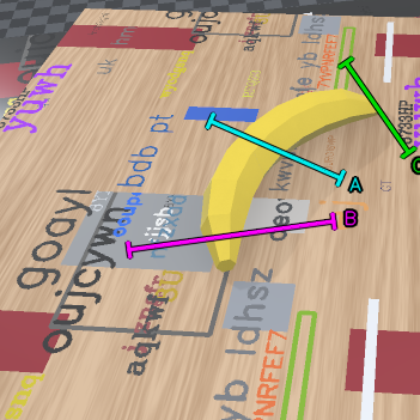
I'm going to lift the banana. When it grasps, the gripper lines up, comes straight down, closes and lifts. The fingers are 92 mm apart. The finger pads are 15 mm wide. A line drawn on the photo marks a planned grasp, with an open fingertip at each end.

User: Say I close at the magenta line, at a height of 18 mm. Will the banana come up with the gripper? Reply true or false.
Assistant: false
